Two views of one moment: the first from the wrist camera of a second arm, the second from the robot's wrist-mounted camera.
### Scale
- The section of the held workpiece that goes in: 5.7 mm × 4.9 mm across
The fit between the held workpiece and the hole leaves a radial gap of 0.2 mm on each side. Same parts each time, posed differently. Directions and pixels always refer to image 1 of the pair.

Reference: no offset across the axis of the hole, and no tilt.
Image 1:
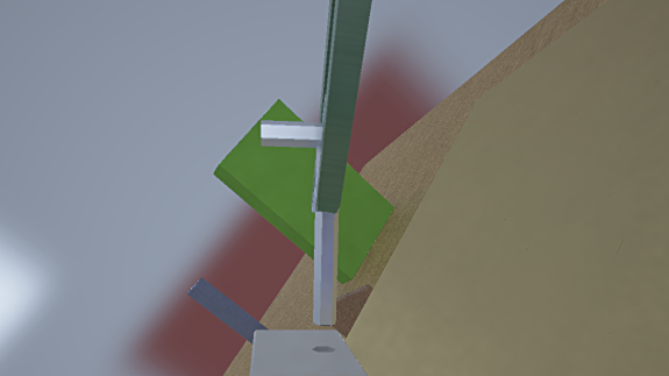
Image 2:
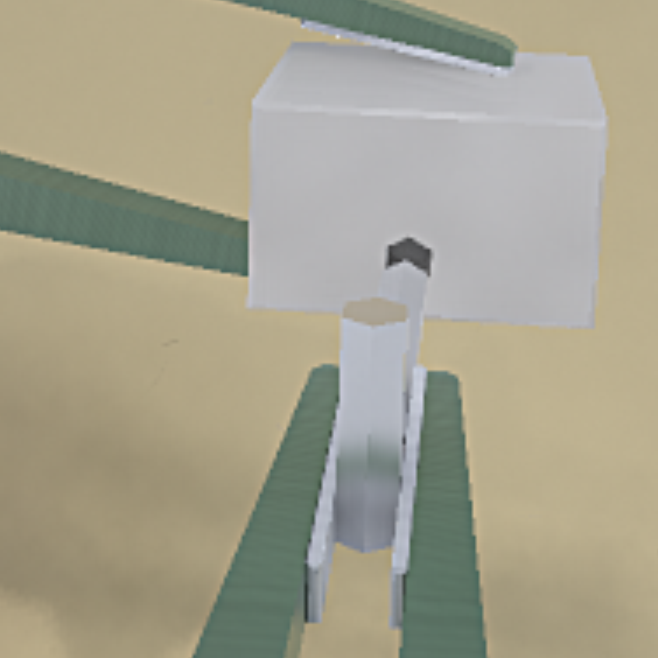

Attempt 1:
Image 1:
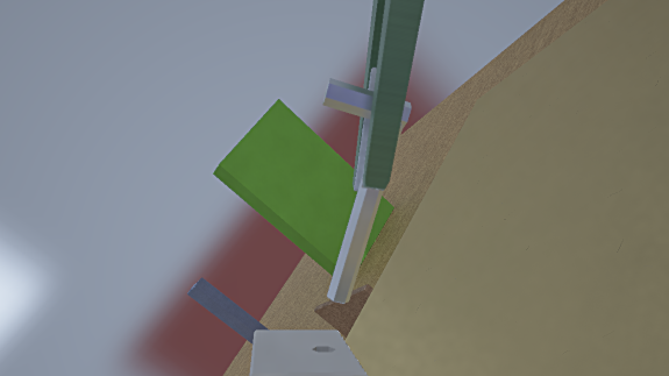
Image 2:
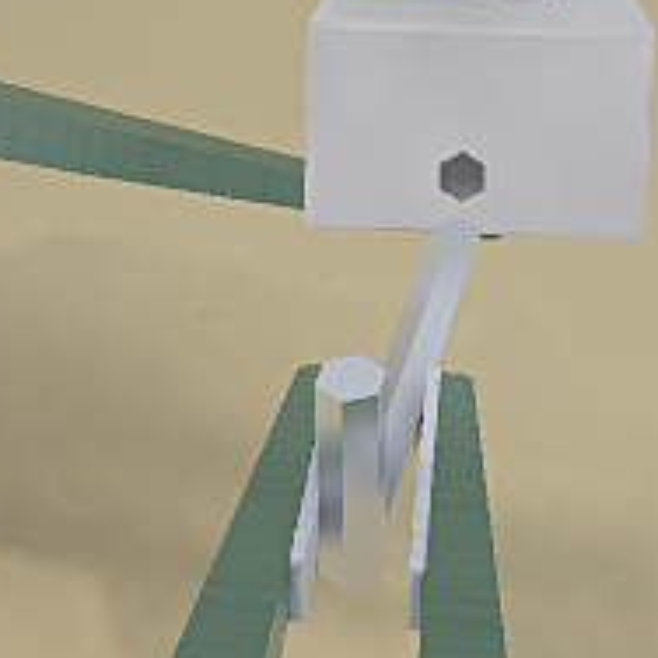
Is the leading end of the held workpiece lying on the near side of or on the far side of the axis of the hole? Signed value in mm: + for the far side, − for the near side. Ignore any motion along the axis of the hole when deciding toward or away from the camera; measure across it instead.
0.5
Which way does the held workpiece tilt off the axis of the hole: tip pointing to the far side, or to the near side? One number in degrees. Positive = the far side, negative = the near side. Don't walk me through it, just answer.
7
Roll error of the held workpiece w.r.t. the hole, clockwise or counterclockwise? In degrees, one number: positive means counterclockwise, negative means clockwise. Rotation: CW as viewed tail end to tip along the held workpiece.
-1
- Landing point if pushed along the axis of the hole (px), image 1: (336, 349)

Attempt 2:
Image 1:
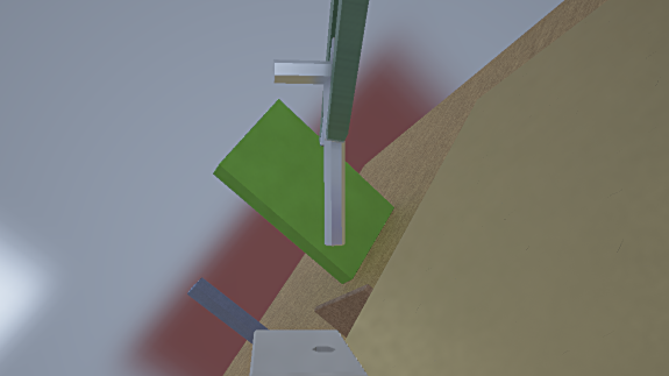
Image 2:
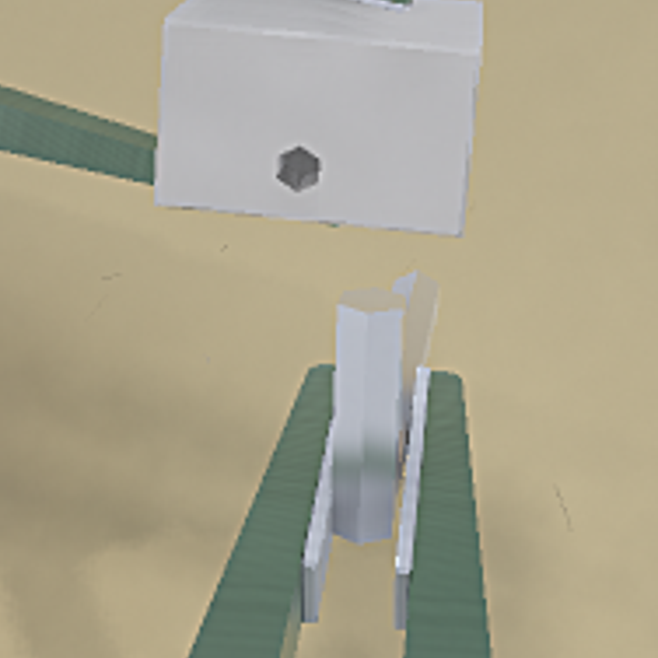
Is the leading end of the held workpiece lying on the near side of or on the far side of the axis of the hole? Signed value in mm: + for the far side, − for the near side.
17.4
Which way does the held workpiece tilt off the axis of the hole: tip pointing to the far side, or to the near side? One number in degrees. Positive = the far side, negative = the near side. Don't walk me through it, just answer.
3
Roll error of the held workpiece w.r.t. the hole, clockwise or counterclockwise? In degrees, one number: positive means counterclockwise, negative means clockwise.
3
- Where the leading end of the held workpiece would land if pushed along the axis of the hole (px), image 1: (332, 333)

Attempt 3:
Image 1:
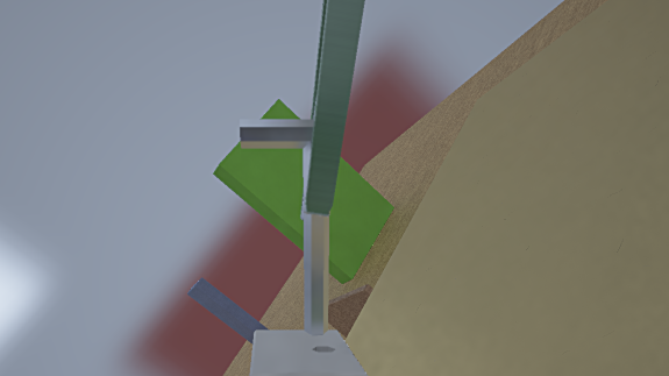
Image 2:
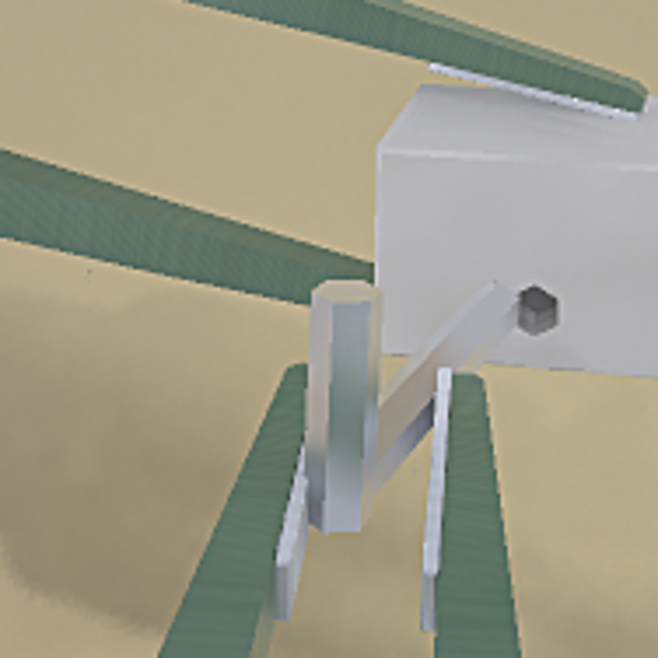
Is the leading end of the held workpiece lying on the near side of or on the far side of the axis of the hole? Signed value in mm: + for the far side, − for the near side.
-3.9
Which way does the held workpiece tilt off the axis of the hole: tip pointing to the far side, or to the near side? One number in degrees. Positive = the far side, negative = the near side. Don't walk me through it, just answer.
11
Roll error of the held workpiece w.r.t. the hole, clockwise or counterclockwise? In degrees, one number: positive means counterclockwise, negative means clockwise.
-1
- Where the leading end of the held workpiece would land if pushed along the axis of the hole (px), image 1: (315, 353)
